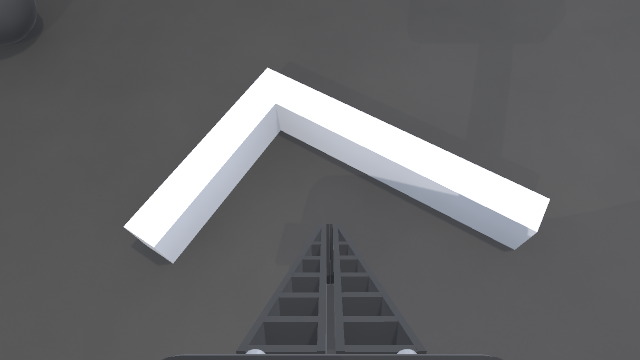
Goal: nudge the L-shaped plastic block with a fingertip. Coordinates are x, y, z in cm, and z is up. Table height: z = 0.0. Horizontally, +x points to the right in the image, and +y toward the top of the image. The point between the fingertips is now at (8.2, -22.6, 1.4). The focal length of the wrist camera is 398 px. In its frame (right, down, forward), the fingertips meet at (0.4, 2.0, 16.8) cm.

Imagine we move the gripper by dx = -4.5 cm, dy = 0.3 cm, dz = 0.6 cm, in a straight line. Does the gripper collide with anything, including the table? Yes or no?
No

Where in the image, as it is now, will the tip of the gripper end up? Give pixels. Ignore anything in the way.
(221, 216)

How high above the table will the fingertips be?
2.1 cm

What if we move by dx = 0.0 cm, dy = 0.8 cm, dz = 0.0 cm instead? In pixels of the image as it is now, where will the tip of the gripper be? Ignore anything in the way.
(330, 210)

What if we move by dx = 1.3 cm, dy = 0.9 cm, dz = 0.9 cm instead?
(361, 198)

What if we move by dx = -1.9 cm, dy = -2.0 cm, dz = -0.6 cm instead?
(284, 278)
